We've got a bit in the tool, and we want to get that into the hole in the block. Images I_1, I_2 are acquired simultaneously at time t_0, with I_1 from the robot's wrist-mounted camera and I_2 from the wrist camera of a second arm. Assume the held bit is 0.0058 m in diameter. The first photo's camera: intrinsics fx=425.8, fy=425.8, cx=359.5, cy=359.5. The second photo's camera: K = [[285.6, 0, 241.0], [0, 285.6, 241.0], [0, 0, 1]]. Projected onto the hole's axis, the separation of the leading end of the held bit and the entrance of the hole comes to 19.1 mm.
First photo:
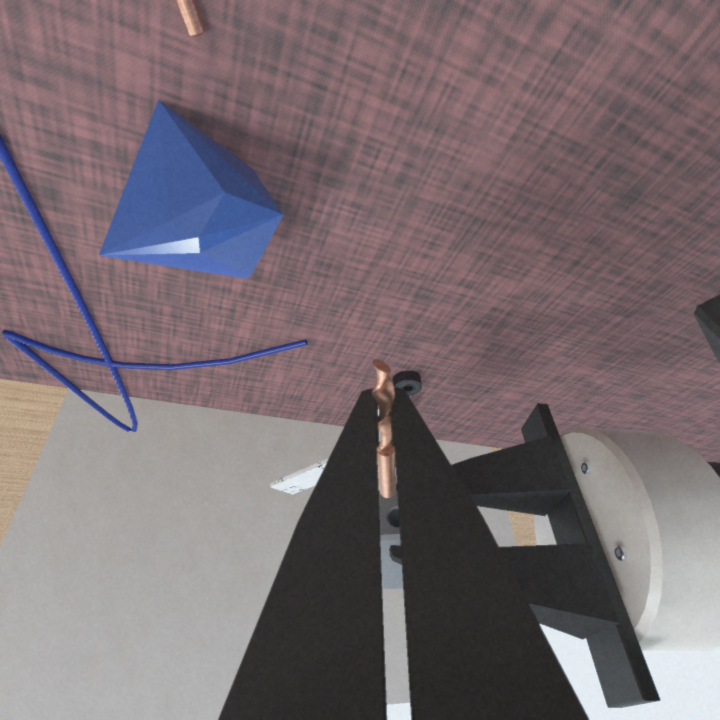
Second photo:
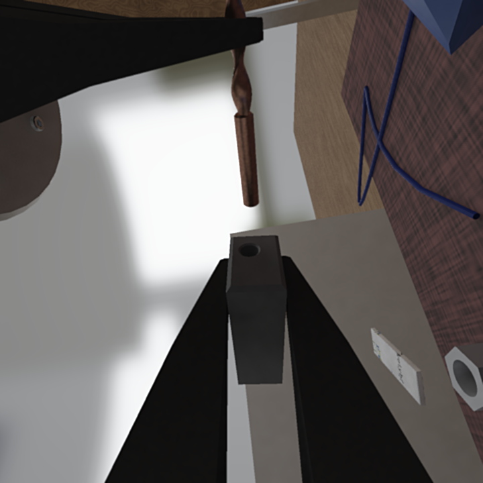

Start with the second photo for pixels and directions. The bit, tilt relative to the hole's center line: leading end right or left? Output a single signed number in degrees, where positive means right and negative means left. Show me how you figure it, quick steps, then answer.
Leading end at [251, 203]
50 mm back along its center line: [236, 32]
If it were straight, that would be at [243, 31]
The difference has a component of 7.1 px left
At about 3.97 px/mm, that's 7.1 / 3.97 = 1.8 mm
Its back end leans asin(1.8 / 50) = 2° that way, so its leading end points right
Answer: 2

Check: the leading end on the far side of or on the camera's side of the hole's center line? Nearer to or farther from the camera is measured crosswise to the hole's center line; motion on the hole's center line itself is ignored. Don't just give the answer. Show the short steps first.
The second photo: leading end at [251, 203], hole at [249, 249]
The first photo: leading end at [387, 490], hole at [397, 517]
Let g be the gap along the axis, d the offset away from the second photo's camera, and s the offset to the right in the second photo
s ≈ 1.6 mm
In the second photo it looks 16.3 mm out along the axis: 0.79 g + 0.62 d - 0.01 s = 16.3
In the first photo it looks -2.0 mm across the axis (right is positive): -1.0 d + 0.07 s = -2.0
Solving: g = 19.0 mm, d = 2.1 mm
Answer: Far side
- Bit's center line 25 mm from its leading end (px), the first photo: [386, 456]
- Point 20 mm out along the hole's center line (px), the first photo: [394, 493]
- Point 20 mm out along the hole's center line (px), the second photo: [246, 204]
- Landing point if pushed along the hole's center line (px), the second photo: [253, 246]
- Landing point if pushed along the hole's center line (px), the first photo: [391, 513]

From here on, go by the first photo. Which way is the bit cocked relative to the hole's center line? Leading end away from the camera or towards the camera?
Away
